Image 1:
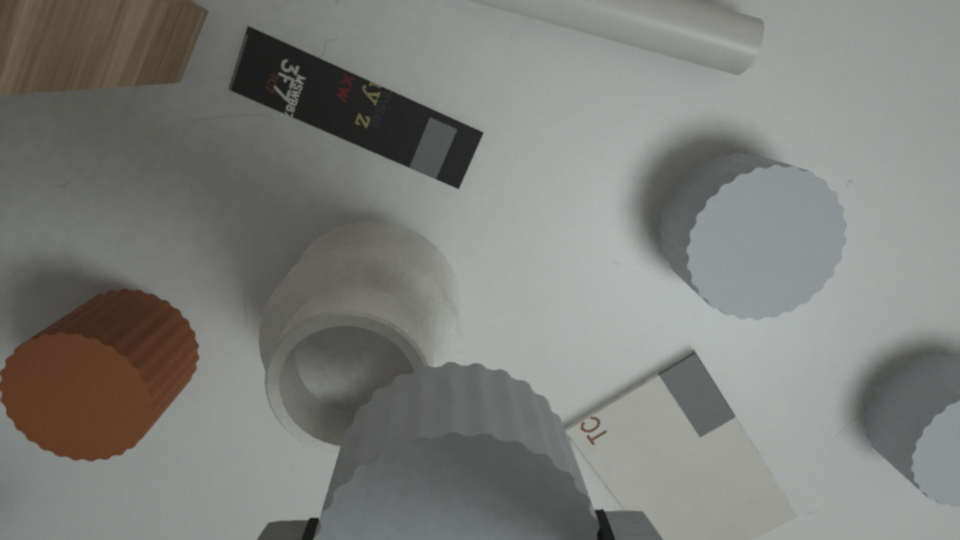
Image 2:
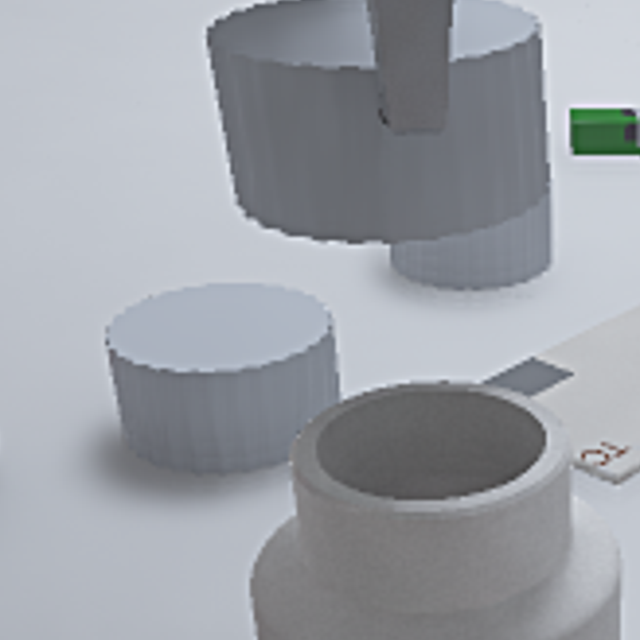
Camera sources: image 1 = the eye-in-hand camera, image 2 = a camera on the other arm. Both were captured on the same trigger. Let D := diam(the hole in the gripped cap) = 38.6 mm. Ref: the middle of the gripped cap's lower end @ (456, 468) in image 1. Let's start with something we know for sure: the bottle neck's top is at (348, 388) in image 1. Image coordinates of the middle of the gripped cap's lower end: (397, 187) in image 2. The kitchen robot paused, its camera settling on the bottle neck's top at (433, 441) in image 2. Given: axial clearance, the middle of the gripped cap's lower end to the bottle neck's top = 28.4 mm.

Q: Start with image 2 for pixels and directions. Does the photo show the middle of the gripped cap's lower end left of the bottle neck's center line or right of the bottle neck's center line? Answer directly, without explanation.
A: Left
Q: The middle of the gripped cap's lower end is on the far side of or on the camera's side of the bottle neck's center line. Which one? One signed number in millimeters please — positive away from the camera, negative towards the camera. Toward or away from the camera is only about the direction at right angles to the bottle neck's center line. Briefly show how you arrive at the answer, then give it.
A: Image 2: leading end at (397, 187), bottle neck at (433, 441)
Image 1: leading end at (456, 468), bottle neck at (348, 388)
Let g be the gap along the axis, d the offset away from image 2's camera, and s the offset to the right in image 2
s ≈ -2.5 mm
In image 2 it looks 36.6 mm out along the axis: 0.87 g + 0.5 d = 36.6
In image 1 it looks 23.2 mm across the axis (right is positive): 0.98 d + 0.19 s = 23.2
Solving: g = 28.2 mm, d = 24.2 mm
Final answer: 24.2
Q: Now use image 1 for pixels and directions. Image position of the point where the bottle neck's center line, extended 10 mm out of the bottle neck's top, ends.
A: (340, 412)
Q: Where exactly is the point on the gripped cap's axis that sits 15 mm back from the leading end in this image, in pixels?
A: (457, 523)
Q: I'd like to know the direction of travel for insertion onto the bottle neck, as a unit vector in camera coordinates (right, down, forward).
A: [-0.04, -0.32, 0.95]
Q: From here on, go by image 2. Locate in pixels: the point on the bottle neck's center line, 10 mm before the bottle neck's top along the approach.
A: (429, 377)
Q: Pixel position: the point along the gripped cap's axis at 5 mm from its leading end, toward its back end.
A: (393, 154)
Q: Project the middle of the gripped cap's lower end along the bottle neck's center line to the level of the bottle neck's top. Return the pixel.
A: (410, 364)
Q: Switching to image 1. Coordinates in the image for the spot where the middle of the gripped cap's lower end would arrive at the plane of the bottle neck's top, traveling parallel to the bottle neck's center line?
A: (455, 390)
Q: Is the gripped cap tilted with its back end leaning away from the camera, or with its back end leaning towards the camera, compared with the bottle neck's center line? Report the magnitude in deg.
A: Towards, 3 degrees
